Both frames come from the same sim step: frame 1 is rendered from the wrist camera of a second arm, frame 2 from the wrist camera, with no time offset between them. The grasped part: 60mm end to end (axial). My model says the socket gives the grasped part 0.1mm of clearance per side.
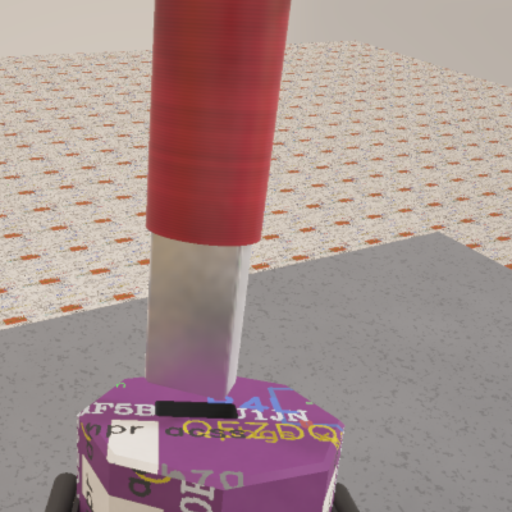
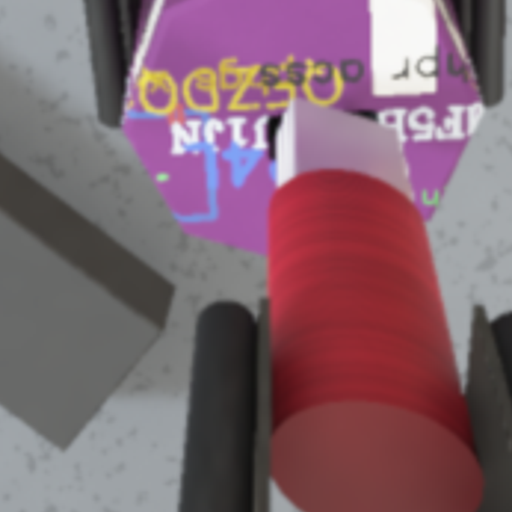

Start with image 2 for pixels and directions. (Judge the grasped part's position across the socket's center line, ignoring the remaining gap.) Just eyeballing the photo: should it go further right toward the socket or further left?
It should go further left.
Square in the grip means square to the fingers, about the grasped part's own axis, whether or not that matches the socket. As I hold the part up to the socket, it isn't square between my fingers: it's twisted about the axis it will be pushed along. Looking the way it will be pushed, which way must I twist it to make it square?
Counterclockwise
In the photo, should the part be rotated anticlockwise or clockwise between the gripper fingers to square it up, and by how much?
It should be rotated 16° anticlockwise between the fingers.
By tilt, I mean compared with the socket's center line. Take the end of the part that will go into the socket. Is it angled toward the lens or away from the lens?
Away from the lens
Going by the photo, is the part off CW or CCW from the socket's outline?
It's off 22° CW.
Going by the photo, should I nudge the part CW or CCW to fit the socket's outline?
Nudge it 22° CCW.
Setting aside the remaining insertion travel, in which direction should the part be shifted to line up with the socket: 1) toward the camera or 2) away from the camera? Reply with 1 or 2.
2
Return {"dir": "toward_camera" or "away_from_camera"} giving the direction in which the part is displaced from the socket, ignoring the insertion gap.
{"dir": "toward_camera"}
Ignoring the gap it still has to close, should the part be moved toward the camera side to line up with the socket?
No
